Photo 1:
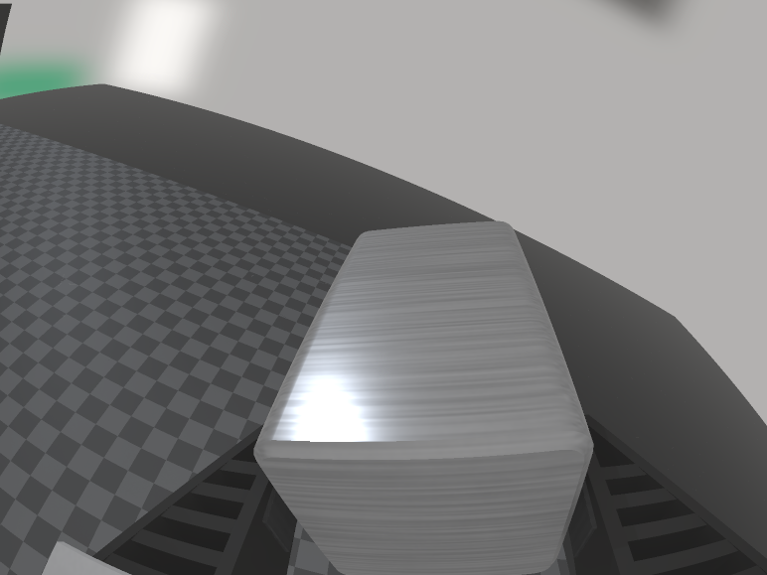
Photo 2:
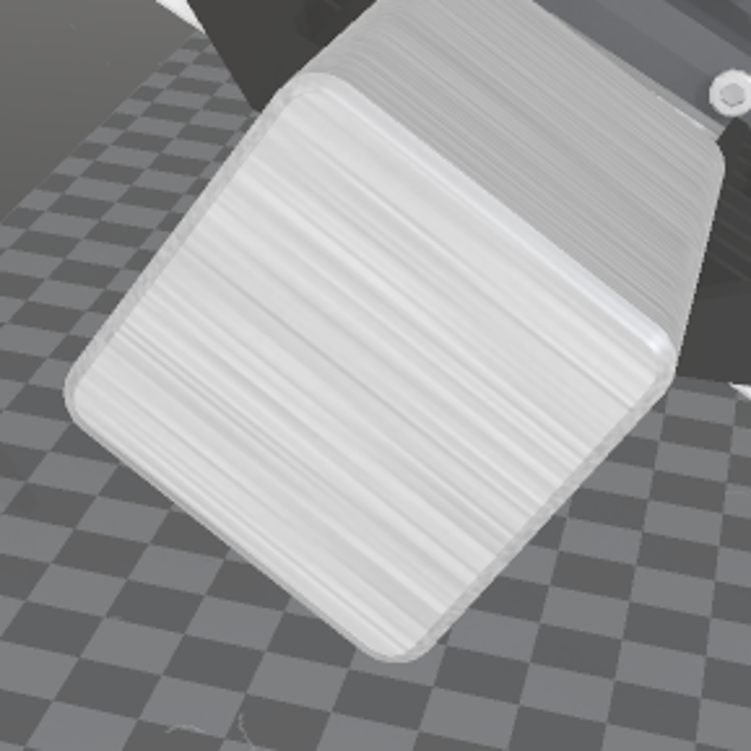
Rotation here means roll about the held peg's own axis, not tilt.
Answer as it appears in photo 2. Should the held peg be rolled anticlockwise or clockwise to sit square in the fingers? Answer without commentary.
anticlockwise

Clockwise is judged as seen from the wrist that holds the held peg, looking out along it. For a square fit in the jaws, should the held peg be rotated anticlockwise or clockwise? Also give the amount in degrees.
4° clockwise

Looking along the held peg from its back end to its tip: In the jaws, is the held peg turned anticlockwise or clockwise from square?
anticlockwise

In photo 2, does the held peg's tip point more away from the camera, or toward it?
toward
